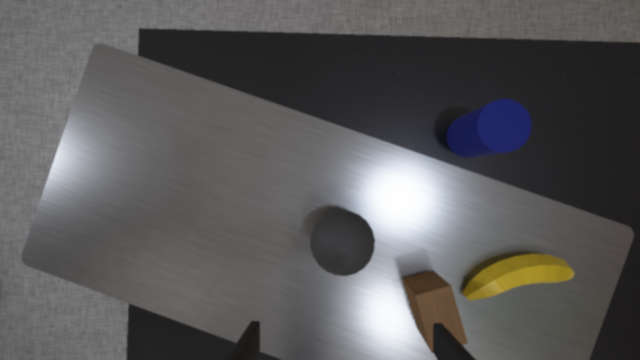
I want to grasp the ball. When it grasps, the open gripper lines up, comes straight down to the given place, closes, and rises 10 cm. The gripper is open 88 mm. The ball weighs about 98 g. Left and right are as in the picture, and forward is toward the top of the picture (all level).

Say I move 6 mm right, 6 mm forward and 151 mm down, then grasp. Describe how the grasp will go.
It's held firmly, and lifts cleanly.
